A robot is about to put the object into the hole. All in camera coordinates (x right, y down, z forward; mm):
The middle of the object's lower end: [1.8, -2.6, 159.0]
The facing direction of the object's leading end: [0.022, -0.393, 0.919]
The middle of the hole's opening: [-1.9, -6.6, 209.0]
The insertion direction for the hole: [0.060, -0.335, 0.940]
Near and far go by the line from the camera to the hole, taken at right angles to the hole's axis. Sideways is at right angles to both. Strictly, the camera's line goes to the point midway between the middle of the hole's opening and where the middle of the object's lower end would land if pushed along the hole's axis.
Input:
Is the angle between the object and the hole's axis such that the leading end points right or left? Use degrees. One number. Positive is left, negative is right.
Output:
3
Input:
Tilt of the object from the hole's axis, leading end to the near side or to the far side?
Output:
near side
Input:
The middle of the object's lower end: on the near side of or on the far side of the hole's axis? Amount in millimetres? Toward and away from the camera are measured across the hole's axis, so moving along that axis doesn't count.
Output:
near side, 14.0 mm
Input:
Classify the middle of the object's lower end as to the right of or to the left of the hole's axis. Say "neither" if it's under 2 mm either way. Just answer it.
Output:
right
